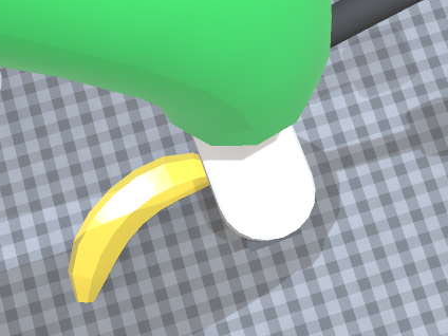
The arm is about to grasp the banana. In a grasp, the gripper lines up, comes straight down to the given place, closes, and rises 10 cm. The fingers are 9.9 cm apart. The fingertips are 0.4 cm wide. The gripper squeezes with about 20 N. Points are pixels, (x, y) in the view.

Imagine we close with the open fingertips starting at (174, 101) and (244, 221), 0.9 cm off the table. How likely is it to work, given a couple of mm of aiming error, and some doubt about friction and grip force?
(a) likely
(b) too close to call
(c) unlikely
b
